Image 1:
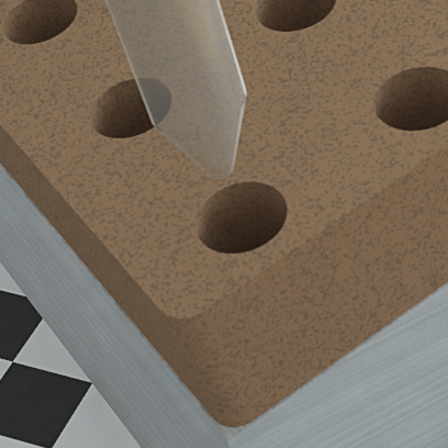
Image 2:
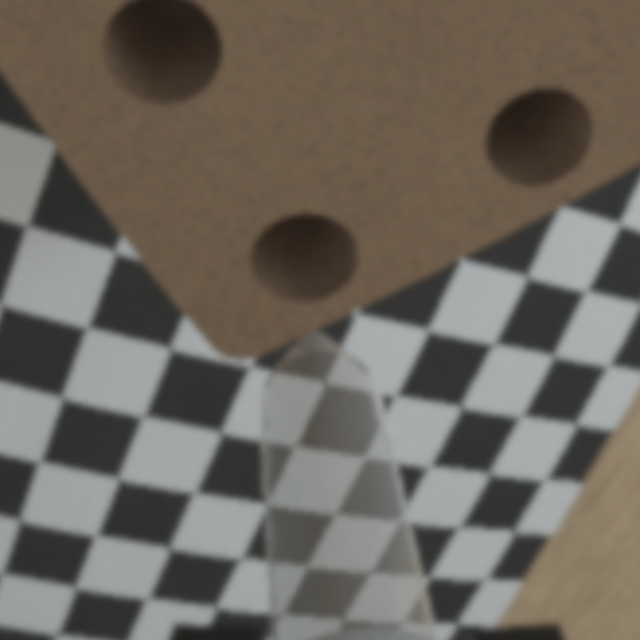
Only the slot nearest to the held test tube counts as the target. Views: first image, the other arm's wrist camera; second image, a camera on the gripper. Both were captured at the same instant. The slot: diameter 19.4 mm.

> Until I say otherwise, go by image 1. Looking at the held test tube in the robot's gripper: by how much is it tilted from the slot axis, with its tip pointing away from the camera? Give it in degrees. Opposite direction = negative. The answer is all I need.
-6.4

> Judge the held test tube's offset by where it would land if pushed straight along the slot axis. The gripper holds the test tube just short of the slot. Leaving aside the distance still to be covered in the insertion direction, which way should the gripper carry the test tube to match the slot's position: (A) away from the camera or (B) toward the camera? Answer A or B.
A
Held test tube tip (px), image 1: [221, 172]
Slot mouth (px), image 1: [241, 217]
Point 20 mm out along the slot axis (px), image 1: [216, 148]
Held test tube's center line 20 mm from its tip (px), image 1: [192, 86]
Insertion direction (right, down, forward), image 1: [0.20, 0.59, 0.78]
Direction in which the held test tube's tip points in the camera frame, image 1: [0.22, 0.67, 0.71]
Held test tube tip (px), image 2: [313, 343]
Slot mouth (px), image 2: [304, 259]
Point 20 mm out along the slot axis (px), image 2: [312, 328]
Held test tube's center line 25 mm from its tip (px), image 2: [325, 435]
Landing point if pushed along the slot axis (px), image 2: [306, 280]
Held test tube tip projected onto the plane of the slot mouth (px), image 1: [244, 233]

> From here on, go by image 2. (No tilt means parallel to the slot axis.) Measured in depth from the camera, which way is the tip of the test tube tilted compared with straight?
Away from the camera
